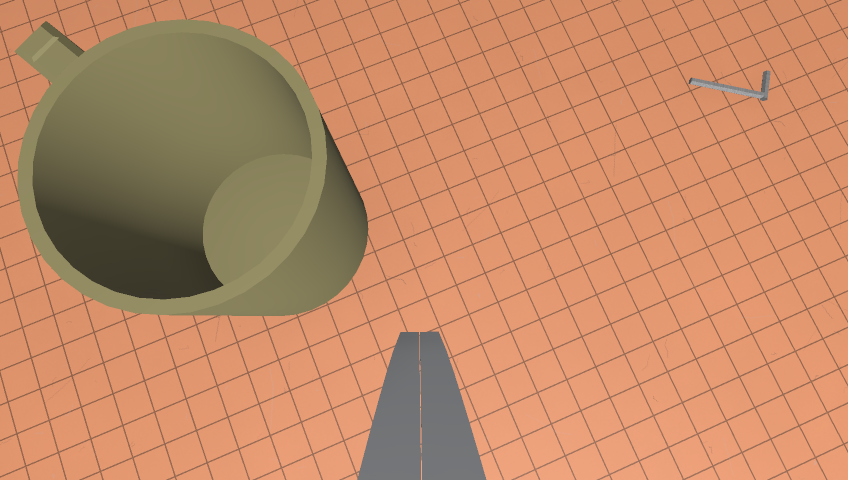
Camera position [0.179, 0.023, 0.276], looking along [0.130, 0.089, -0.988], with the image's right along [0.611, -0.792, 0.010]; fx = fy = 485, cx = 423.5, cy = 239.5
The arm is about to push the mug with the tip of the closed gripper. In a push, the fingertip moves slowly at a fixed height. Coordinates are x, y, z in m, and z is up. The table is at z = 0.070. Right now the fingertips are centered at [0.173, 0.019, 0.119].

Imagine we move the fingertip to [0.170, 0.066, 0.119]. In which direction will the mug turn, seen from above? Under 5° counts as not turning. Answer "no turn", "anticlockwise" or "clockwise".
no turn

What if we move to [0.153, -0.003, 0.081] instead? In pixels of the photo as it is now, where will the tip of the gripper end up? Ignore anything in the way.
[431, 412]

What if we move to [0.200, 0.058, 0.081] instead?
[383, 221]
